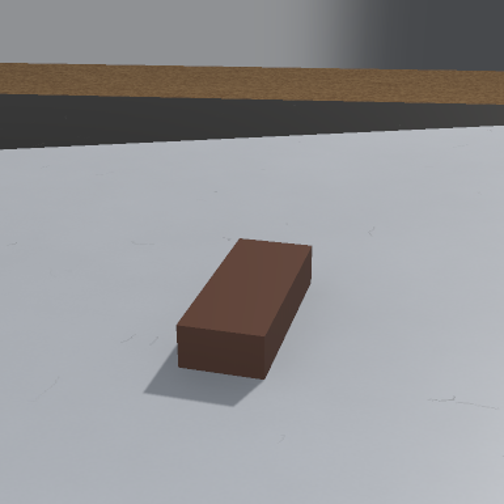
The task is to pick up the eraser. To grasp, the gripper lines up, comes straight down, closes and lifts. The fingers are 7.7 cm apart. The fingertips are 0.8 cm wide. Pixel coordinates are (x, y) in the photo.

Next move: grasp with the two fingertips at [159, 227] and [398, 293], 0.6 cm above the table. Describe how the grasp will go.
It slips out as the fingers close.
